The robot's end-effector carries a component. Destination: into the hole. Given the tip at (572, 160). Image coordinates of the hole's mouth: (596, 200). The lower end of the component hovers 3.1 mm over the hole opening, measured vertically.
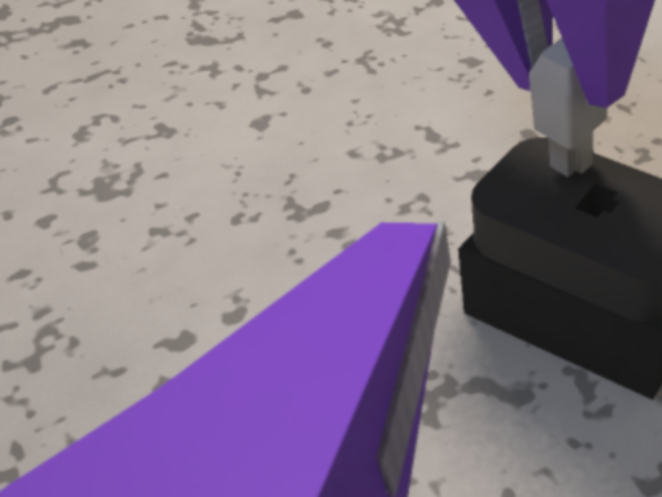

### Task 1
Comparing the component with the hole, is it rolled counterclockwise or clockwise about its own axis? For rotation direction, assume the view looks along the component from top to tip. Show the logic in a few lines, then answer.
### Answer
Across its tip, its midline runs from (560, 153) to (584, 167)
Matched to the hole, that would run from (558, 155) to (585, 165)
So it's rolled about 10° clockwise
Answer: clockwise
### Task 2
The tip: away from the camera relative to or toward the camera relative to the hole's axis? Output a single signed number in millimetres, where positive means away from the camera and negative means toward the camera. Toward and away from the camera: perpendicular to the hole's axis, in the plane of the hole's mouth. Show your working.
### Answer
Tip at (572, 160), hole at (596, 200)
Gap along the axis ≈ 3.1 mm
Pushed straight in, it lands at (571, 168)
Its miss has a component of 30.0 px away from the camera
Scale that way ≈ 2.31 px/mm
Offset = 30.0 / 2.31 = 13.0 mm
Answer: +13.0
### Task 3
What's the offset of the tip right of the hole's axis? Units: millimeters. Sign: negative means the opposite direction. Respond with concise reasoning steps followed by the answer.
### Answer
Tip at (572, 160), hole at (596, 200)
Gap along the axis ≈ 3.1 mm
Pushed straight in, it lands at (571, 168)
Its miss has a component of 26.1 px left
Scale that way ≈ 3.52 px/mm
Offset = 26.1 / 3.52 = 7.4 mm
Answer: -7.4
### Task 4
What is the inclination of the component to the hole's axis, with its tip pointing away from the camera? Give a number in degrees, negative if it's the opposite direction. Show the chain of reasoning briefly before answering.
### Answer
If it were straight, the component would be seen about 51° from end-on
It's seen about 43° from end-on
Its top leans 51 - 43 = 8° toward the camera, so its tip points away from the camera
Answer: +8
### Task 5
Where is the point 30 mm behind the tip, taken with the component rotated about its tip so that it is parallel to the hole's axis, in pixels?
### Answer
(575, 72)
